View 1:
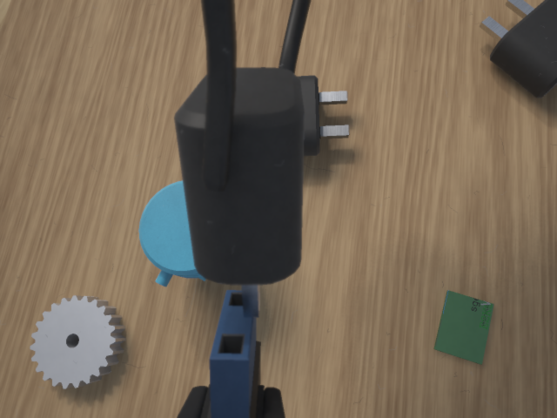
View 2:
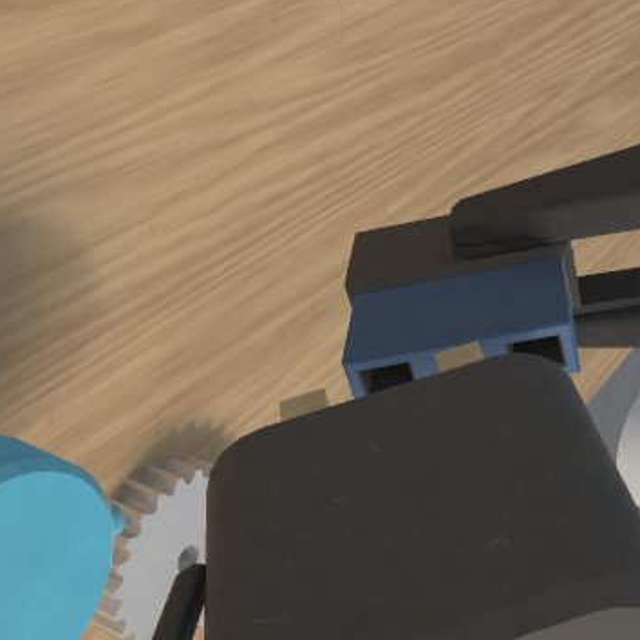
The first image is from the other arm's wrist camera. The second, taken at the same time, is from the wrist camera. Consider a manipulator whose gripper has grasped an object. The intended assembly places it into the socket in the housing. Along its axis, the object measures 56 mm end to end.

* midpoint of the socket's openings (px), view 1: (236, 319)
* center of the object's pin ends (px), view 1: (254, 283)
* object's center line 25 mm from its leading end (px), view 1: (251, 208)
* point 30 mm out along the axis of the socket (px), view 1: (235, 212)
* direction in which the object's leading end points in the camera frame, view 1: [0.01, 0.87, 0.49]
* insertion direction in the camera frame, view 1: [-0.02, 0.96, 0.29]
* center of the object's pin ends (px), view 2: (382, 379)
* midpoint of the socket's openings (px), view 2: (461, 368)
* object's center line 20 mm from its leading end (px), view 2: (405, 475)
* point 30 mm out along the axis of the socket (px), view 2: (457, 520)
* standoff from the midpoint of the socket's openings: 5.5 mm
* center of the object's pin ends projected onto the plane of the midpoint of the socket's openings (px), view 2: (385, 356)
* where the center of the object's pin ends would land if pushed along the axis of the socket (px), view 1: (254, 300)

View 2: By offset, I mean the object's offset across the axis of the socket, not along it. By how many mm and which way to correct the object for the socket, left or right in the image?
11.0 mm right

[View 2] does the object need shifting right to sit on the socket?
yes

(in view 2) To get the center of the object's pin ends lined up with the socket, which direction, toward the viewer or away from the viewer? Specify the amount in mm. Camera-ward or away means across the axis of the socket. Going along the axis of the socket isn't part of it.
away, 1.2 mm

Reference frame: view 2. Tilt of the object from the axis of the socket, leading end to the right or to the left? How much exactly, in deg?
left, 12.7°

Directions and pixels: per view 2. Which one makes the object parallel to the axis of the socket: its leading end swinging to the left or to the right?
right

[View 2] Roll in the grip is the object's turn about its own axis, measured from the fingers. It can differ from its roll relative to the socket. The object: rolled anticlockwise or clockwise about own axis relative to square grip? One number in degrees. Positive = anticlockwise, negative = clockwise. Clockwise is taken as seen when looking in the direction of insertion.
11.6

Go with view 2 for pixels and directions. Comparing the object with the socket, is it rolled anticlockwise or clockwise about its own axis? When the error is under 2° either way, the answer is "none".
none

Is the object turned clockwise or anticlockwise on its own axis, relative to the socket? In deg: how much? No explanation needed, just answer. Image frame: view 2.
clockwise, 0.9°

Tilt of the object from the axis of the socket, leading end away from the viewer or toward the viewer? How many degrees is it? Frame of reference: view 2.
away, 2.2°
